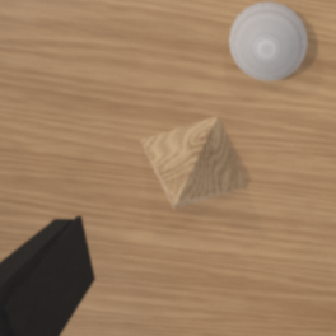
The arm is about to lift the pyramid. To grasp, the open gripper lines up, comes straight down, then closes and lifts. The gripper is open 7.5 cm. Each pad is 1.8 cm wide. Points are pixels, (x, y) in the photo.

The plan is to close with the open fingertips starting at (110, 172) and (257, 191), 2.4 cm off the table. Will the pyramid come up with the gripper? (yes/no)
no
